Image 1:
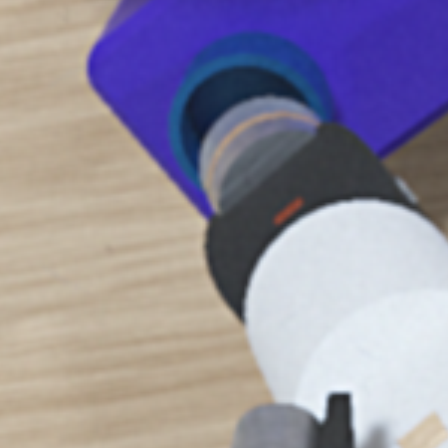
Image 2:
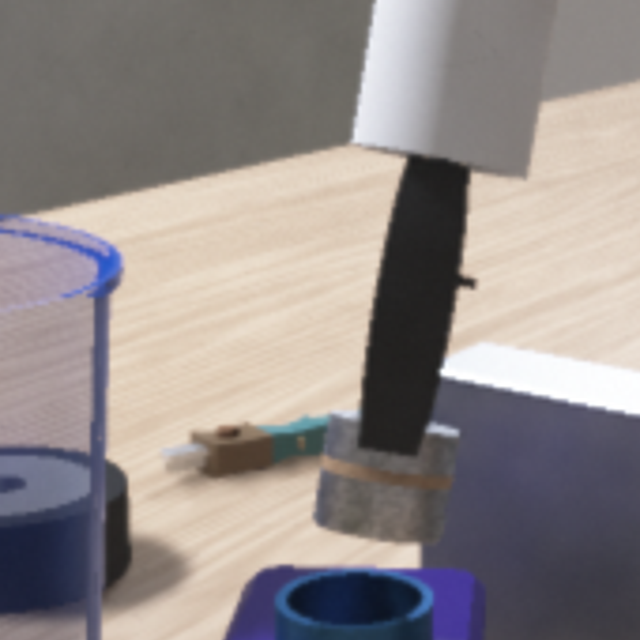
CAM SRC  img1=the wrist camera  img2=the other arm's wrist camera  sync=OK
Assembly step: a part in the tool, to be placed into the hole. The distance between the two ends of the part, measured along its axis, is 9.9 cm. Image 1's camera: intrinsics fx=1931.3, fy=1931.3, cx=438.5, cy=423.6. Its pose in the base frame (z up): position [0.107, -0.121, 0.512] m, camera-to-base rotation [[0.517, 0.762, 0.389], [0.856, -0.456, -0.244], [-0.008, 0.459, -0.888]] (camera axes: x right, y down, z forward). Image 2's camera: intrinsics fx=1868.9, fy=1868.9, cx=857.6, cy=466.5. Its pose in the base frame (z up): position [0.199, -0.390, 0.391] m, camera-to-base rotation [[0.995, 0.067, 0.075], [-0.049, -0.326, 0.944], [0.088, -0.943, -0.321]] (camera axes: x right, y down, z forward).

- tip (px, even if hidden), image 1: (267, 162)
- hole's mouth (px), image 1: (248, 132)
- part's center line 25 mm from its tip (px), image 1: (312, 236)
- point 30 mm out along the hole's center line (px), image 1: (220, 227)
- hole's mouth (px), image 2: (355, 598)
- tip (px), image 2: (377, 531)
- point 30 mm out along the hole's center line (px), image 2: (355, 359)
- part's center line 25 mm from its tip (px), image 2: (412, 327)
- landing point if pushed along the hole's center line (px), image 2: (376, 592)
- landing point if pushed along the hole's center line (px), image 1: (273, 139)
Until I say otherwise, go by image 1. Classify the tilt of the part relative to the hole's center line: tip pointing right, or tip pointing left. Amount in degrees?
14 deg left
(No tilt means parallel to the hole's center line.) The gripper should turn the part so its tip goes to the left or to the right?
So the tip goes to the right.
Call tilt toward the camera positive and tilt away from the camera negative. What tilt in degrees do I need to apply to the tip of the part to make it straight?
+6°
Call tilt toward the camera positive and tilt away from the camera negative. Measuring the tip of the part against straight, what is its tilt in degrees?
-6°
